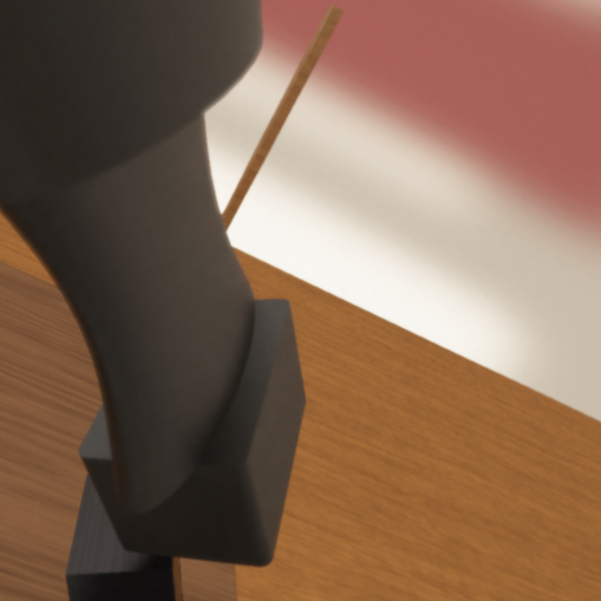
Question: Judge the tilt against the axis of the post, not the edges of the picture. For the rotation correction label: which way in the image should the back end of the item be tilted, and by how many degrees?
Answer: Right, 11°
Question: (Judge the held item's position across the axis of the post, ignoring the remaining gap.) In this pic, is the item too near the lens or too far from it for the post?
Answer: Too near
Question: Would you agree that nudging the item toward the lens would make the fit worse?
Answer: Yes
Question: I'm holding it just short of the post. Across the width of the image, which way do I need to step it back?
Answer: To the left.
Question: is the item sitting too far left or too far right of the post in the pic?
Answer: too far right
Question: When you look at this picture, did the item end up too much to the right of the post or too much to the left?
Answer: right
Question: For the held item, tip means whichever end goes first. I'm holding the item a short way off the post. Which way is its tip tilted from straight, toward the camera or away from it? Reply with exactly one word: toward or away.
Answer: away
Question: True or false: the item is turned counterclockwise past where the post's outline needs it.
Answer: False
